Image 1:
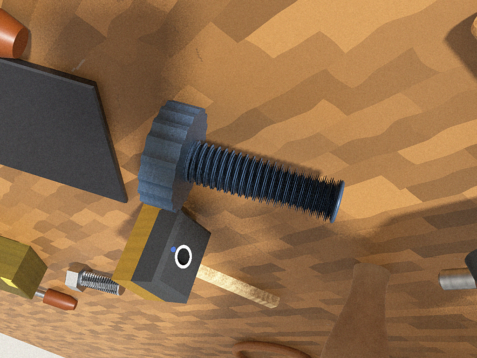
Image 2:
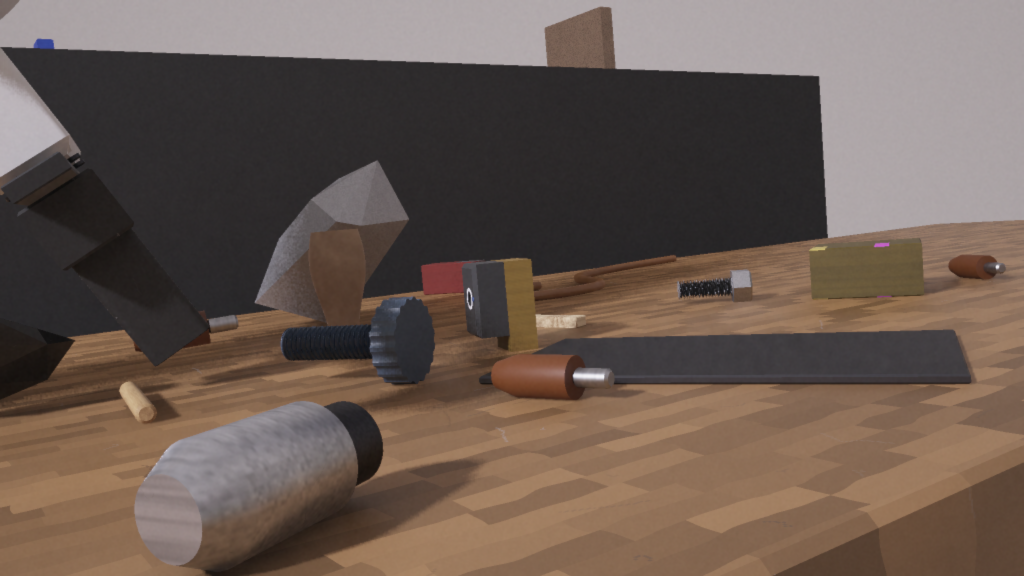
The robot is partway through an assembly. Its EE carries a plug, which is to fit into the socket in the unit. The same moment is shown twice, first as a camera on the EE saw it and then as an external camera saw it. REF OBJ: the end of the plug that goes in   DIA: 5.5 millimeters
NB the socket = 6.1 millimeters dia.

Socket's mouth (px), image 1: (183, 256)
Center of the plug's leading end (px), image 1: (441, 280)
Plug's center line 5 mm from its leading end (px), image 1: (459, 278)
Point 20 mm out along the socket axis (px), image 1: (225, 257)
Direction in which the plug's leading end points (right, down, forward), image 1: [-0.72, 0.19, 0.67]
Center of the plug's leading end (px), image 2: (237, 321)
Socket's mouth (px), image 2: (469, 298)
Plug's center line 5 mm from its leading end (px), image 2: (223, 324)
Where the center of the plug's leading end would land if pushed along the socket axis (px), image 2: (462, 297)
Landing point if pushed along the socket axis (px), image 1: (202, 270)

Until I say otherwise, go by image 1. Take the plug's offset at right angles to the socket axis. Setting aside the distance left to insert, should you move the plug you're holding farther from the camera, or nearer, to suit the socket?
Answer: Nearer

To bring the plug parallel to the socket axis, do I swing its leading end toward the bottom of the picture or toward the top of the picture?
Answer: Up

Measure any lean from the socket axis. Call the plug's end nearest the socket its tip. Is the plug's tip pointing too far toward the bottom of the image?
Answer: Yes

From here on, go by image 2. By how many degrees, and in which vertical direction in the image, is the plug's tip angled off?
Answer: 4° up

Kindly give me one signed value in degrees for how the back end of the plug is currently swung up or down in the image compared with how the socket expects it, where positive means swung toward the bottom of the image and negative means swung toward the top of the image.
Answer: +4°
